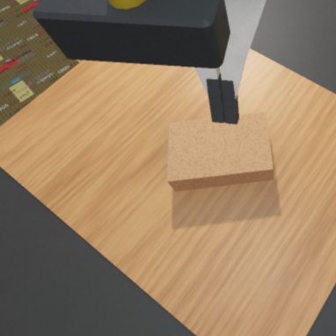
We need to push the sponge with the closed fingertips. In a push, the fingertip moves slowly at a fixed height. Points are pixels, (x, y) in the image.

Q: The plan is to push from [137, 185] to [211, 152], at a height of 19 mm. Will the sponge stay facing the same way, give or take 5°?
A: Yes.
